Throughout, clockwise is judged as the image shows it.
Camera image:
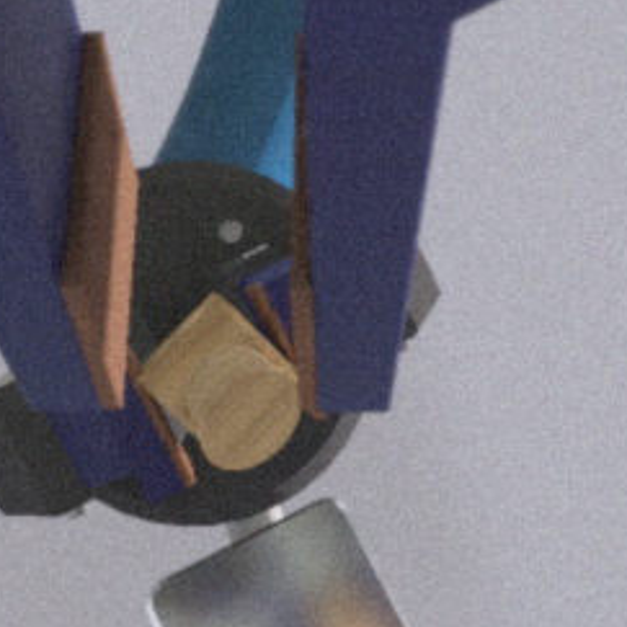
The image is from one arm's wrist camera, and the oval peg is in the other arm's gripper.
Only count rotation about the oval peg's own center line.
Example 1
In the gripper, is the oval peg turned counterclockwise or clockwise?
Counterclockwise
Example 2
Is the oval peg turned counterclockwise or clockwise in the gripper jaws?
Counterclockwise
